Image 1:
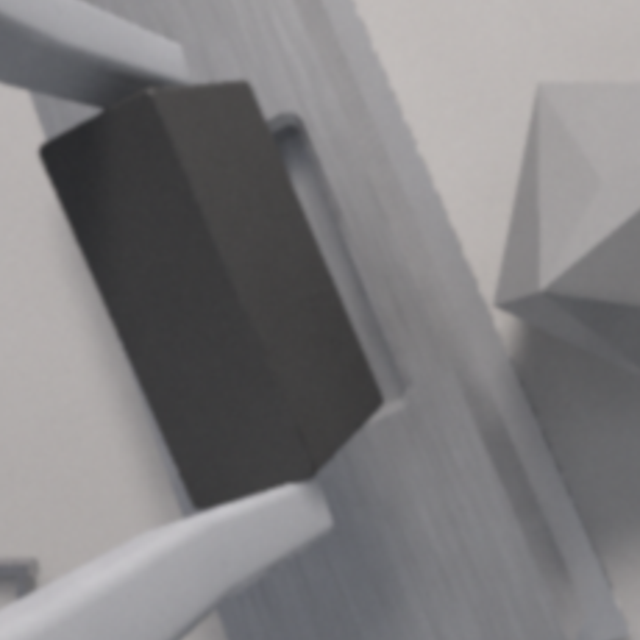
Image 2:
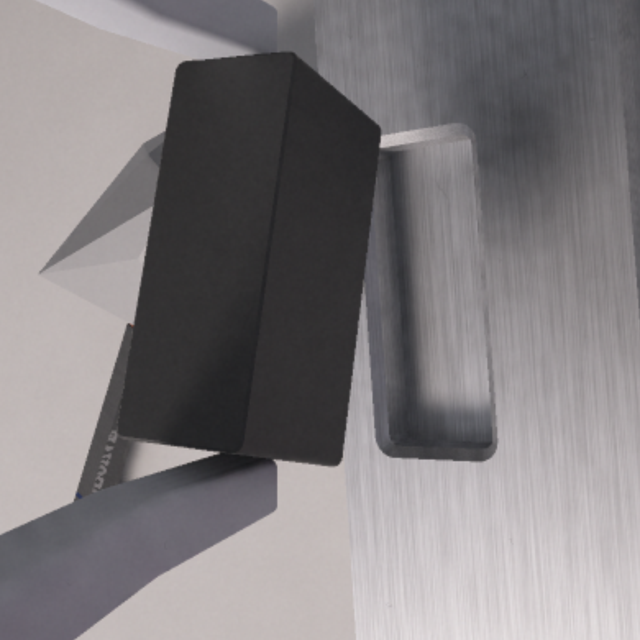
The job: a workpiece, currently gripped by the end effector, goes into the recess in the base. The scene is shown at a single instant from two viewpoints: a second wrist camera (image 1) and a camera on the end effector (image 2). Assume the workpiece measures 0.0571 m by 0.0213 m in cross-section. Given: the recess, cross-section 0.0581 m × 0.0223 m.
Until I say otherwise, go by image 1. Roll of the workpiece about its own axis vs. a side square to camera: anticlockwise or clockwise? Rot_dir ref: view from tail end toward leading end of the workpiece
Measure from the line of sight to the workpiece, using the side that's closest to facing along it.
clockwise
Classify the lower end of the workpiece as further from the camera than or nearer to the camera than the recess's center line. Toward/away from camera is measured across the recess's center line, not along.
nearer
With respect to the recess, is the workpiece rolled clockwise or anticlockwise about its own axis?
clockwise
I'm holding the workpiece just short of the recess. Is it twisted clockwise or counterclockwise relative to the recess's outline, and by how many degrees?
Clockwise, 4 degrees.
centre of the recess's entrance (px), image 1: [296, 277]
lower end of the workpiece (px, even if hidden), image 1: [263, 265]
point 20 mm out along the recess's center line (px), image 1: [256, 269]
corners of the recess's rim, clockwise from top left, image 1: [195, 169], [291, 118], [406, 395], [302, 440]
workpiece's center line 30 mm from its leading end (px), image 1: [174, 308]
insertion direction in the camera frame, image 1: [0.35, 0.06, 0.93]
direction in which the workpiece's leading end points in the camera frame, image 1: [0.38, -0.22, 0.90]
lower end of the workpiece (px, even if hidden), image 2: [306, 288]
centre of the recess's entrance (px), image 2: [423, 294]
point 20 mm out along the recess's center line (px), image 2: [365, 298]
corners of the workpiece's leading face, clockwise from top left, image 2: [276, 131], [381, 126], [340, 465], [230, 451]
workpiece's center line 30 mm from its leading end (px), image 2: [207, 243]
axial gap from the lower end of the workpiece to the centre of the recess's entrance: 30.0 mm
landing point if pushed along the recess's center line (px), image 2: [400, 283]
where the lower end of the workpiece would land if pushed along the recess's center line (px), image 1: [323, 277]
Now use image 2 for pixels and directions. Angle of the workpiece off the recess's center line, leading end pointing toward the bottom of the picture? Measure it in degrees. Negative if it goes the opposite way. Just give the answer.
14
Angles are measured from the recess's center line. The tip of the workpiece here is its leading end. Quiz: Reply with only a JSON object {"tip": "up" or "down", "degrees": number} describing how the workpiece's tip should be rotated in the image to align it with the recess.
{"tip": "up", "degrees": 14}
